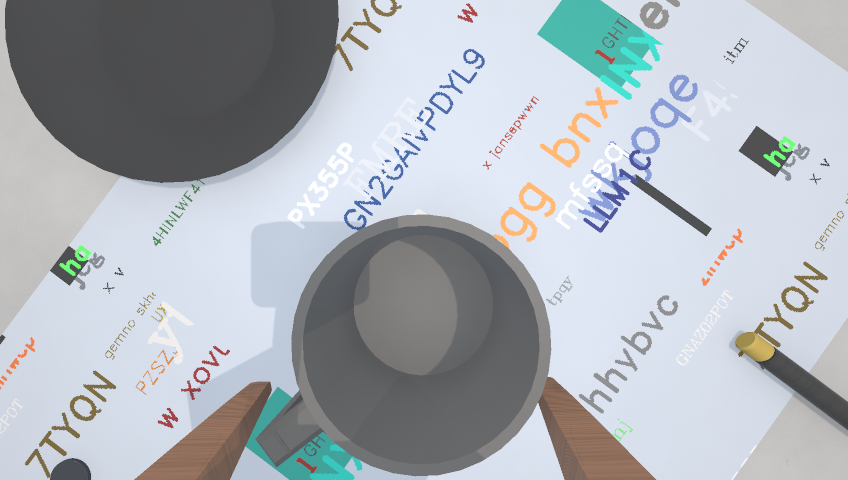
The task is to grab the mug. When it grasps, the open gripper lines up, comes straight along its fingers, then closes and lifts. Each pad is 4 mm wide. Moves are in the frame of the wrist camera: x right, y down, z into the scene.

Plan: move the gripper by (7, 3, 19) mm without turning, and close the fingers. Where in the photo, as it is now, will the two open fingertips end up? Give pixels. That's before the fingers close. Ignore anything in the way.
(309, 372) and (536, 368)

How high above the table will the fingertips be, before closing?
38 mm

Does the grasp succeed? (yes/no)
no

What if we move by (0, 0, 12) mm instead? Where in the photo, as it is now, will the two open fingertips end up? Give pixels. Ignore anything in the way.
(285, 372) and (522, 367)

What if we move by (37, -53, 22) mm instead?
(381, 236) and (603, 232)

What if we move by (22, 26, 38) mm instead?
(354, 407) and (554, 403)

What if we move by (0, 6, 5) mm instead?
(277, 394) and (527, 390)
